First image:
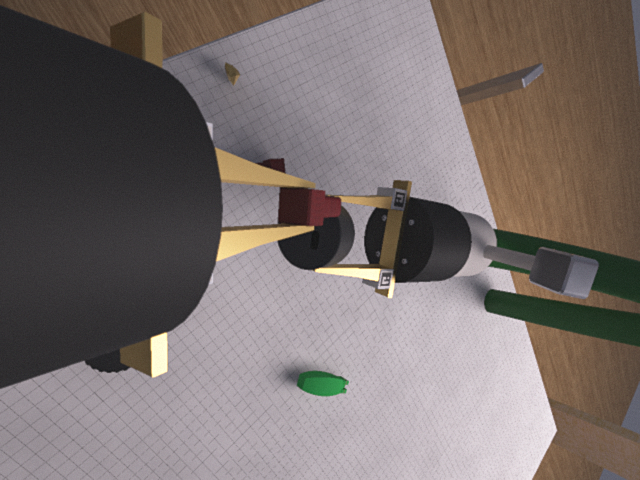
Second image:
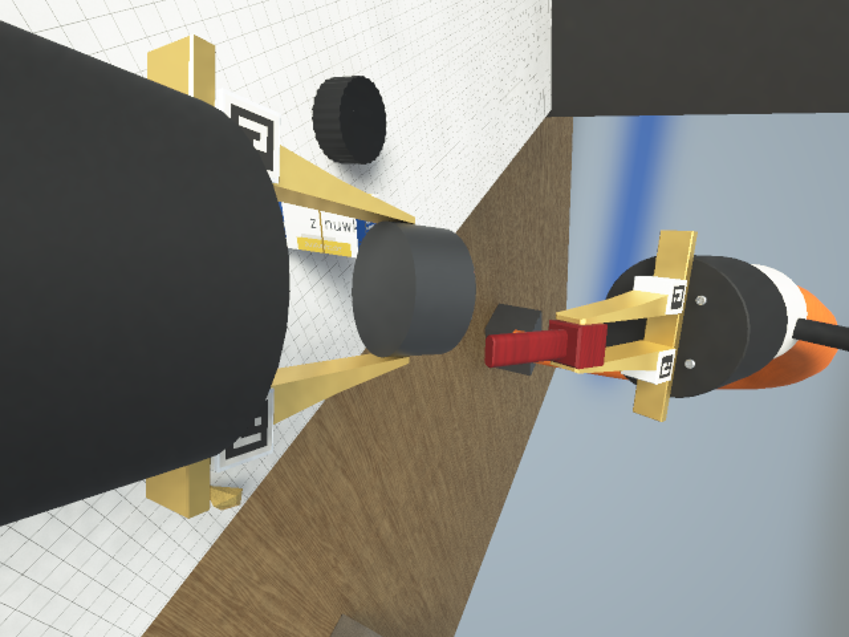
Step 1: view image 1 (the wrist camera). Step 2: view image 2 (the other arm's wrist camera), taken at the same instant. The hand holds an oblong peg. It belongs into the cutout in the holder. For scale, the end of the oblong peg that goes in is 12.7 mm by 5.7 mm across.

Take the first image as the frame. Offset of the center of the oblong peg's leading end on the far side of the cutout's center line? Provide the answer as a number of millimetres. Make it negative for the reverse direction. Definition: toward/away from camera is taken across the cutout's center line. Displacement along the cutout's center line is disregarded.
-20
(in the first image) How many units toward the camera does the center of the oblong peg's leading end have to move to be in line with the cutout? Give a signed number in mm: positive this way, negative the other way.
-20
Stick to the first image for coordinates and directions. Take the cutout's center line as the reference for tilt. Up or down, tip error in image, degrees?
Up 3°
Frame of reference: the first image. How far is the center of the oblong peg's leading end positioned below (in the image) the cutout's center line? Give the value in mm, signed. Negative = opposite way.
-22
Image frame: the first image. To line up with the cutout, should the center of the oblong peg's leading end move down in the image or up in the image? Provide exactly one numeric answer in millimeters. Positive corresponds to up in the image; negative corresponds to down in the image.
-22
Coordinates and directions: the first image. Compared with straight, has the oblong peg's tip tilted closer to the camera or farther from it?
Farther from the camera.
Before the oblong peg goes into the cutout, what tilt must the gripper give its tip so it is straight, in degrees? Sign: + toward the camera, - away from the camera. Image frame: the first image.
+2°
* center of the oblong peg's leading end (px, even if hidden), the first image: [337, 206]
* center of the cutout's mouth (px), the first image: [314, 240]
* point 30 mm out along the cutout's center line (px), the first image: [292, 242]
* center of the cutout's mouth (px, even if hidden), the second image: [446, 283]
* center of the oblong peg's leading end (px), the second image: [488, 351]
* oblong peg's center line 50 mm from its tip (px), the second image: [579, 342]
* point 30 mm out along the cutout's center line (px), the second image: [503, 286]
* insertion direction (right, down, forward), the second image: [-0.84, 0.00, -0.55]
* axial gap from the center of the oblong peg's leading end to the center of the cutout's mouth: 9 mm
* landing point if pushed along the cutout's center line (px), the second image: [470, 352]
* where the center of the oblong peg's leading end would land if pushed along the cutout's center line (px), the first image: [342, 207]
